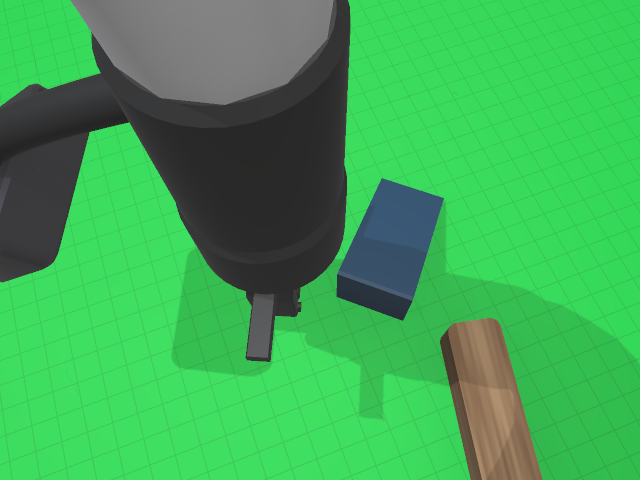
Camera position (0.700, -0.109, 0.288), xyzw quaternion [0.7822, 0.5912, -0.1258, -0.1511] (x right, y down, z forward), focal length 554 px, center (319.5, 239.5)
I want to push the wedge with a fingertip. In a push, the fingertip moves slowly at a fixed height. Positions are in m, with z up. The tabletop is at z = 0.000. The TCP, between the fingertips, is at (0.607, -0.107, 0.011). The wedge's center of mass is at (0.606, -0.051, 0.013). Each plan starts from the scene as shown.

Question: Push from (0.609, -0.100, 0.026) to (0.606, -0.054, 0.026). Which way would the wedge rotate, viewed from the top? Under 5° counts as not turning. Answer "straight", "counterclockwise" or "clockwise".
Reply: counterclockwise

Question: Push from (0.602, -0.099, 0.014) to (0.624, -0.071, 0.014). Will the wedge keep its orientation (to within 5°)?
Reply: No

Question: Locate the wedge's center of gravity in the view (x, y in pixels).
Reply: (387, 255)

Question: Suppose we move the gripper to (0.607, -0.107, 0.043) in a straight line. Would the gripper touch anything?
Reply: No
